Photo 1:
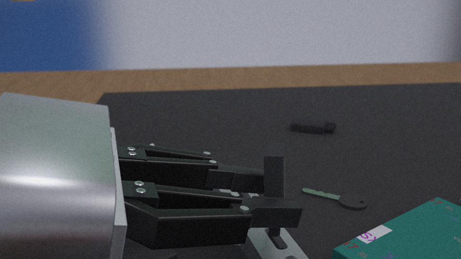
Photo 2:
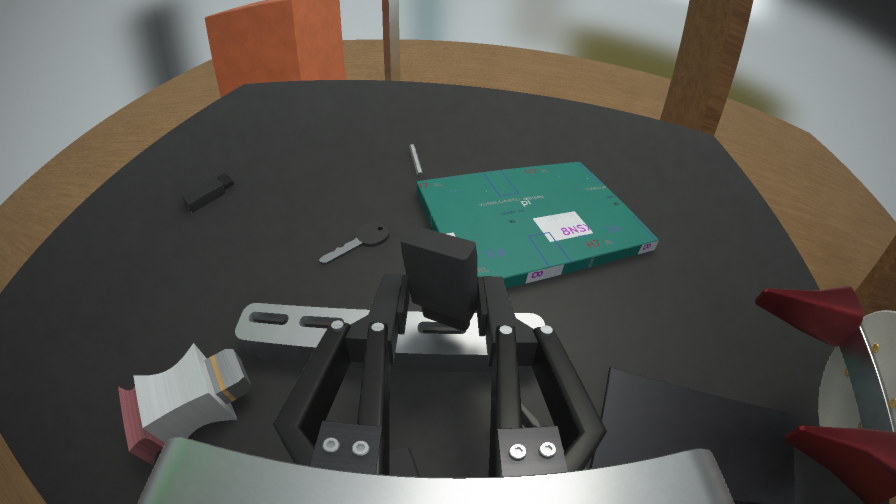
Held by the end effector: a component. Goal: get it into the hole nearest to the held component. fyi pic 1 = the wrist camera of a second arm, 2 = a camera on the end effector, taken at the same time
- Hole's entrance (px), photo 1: [275, 238]
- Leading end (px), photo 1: [275, 227]
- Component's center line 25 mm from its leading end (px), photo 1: [275, 189]
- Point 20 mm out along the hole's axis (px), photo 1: [276, 210]
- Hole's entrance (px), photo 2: [442, 327]
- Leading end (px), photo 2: [446, 319]
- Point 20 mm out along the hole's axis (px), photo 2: [442, 303]
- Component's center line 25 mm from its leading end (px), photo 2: [442, 285]
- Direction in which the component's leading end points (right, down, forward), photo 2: [0.06, 0.73, 0.68]
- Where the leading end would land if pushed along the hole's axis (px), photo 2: [445, 330]
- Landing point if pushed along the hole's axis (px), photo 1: [274, 240]

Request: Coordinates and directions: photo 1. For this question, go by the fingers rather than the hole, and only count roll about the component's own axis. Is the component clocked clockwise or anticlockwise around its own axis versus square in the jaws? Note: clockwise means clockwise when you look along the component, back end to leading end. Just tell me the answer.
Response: Clockwise

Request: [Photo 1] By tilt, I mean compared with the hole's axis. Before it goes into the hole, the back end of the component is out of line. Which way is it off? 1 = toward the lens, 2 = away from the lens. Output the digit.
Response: 2

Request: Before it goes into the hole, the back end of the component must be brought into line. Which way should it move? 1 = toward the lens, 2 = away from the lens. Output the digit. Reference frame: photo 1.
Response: 1

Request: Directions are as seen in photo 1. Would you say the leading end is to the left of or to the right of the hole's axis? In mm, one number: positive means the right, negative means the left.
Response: -0.5

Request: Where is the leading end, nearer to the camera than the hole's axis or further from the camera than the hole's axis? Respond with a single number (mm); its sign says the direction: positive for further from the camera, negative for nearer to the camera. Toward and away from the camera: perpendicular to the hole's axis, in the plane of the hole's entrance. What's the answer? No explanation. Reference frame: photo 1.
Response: -2.2

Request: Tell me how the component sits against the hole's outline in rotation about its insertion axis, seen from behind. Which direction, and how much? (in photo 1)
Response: Clockwise, 26 degrees

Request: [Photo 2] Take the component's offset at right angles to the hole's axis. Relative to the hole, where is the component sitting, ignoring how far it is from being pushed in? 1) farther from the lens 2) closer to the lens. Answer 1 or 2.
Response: 2

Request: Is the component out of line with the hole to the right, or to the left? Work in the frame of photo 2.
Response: right

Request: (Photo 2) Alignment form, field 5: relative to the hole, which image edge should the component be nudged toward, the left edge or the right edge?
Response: Left edge
